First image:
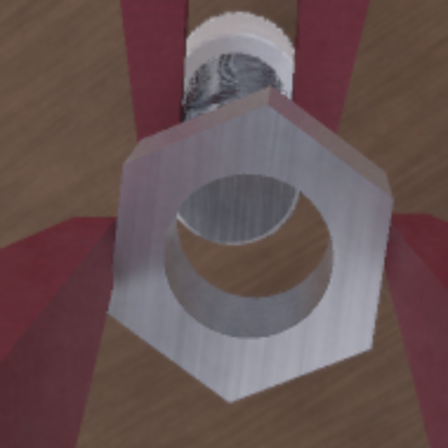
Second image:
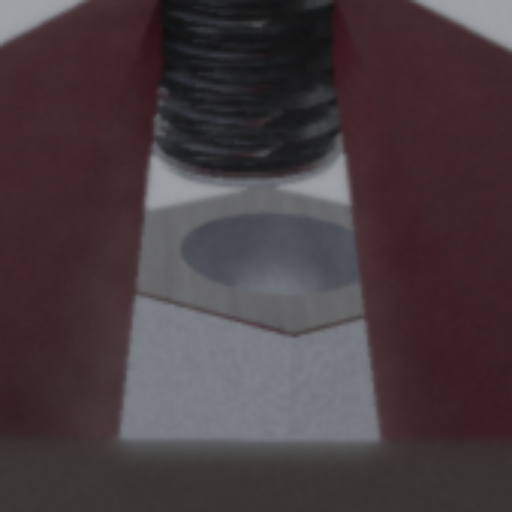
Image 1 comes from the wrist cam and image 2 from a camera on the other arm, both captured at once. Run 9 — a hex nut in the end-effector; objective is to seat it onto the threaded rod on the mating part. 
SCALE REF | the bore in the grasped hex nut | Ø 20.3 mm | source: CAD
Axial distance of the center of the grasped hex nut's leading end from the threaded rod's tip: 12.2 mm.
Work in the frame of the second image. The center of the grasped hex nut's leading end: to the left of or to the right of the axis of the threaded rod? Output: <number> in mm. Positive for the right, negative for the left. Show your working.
Leading end at x=278, y=251, threaded rod at x=247, y=152
Gap along the axis ≈ 12.2 mm
Pushed straight on, it lands at x=278, y=141
Its miss has a component of 30.6 px to the right
Scale that way ≈ 9.95 px/mm
Offset = 30.6 / 9.95 = 3.1 mm
So: +3.1
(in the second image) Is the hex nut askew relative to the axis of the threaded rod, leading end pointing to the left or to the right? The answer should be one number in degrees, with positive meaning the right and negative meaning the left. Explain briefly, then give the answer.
Leading end at x=278, y=251
10 mm back along its center line: x=273, y=339
If it were straight, that would be at x=278, y=338
The difference has a component of 4.4 px to the left
At about 9.53 px/mm, that's 4.4 / 9.53 = 0.5 mm
Its rear end leans asin(0.5 / 10) = 3° that way, so its leading end points to the right
So: +3
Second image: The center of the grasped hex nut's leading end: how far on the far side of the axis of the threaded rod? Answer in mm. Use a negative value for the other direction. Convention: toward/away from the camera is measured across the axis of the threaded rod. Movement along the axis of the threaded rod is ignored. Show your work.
The second image: leading end at x=278, y=251, threaded rod at x=247, y=152
The first image: leading end at x=253, y=223, threaded rod at x=232, y=180
Let g be the gap along the axis, d the offset away from the second image's camera, and s the offset to the right in the second image
s ≈ 3.1 mm
In the second image it looks 10.2 mm out along the axis: 0.93 g - 0.37 d = 10.2
In the first image it looks 5.6 mm out along the axis: 0.22 g + 0.98 d = 5.6
Solving: g = 12.2 mm, d = 3.0 mm
So: +3.0
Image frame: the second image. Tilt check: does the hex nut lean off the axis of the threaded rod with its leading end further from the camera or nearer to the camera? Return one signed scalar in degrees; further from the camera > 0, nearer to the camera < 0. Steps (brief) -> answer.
Leading end at x=278, y=251
10 mm back along its center line: x=273, y=339
If it were straight, that would be at x=278, y=338
The difference has a component of 0.7 px nearer to the camera
At about 4.55 px/mm, that's 0.7 / 4.55 = 0.2 mm
Its rear end leans asin(0.2 / 10) = 1° that way, so its leading end points further from the camera
So: +1
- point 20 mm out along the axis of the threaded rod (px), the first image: x=230, y=214
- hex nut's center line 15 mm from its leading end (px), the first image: x=248, y=253
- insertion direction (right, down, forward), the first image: [0.02, -0.22, 0.97]
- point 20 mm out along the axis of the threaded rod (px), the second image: x=248, y=333
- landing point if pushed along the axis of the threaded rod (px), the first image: x=253, y=202
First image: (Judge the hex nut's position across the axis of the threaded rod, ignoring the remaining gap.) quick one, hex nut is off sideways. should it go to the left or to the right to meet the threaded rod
to the left
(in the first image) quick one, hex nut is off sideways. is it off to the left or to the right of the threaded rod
to the right
